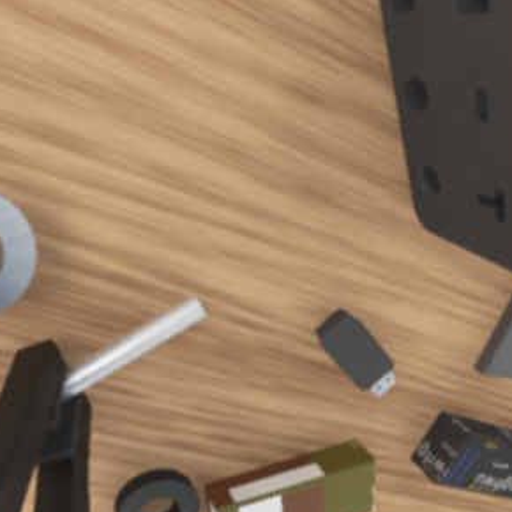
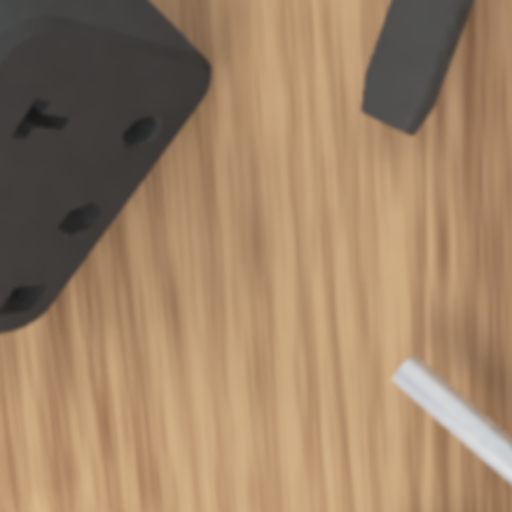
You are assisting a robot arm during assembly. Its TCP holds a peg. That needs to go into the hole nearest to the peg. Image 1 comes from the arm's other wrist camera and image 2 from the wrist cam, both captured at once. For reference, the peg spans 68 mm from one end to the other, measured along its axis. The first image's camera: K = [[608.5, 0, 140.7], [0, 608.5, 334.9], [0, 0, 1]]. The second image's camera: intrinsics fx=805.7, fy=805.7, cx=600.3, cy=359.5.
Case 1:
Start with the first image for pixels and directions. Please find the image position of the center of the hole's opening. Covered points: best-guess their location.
[428, 180]

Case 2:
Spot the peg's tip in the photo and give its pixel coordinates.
[199, 305]

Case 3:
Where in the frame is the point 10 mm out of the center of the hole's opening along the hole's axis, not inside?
[392, 198]

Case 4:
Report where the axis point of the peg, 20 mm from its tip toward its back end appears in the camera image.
[129, 346]

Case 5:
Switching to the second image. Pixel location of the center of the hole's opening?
[142, 133]

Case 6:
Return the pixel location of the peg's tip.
[404, 368]

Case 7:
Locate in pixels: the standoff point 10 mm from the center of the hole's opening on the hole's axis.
[181, 173]

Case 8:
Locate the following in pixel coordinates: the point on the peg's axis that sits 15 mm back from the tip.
[467, 422]

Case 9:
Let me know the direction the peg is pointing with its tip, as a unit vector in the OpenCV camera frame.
[-0.76, -0.65, 0.03]

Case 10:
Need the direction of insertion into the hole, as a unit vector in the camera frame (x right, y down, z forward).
[-0.70, -0.72, 0.01]

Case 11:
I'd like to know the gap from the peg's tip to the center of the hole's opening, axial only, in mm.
63.0

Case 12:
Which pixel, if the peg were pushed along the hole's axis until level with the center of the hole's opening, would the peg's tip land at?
[161, 118]

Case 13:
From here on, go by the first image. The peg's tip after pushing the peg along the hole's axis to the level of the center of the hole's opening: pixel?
[426, 192]

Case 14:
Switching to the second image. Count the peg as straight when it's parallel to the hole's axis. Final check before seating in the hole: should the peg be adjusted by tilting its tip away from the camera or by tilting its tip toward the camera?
It should be adjusted by tilting its tip 2° toward the camera.

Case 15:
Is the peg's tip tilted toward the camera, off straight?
No.

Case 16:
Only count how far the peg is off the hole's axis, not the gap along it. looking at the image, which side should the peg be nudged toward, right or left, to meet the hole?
left

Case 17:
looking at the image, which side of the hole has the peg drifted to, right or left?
right

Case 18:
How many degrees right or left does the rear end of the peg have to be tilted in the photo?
5° left.

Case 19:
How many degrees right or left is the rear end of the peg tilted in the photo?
5° right.

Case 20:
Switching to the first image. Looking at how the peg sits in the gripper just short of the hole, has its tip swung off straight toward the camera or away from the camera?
Its tip has swung 3° toward the camera.

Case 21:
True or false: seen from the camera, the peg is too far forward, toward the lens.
False

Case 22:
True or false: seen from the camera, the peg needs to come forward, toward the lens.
True
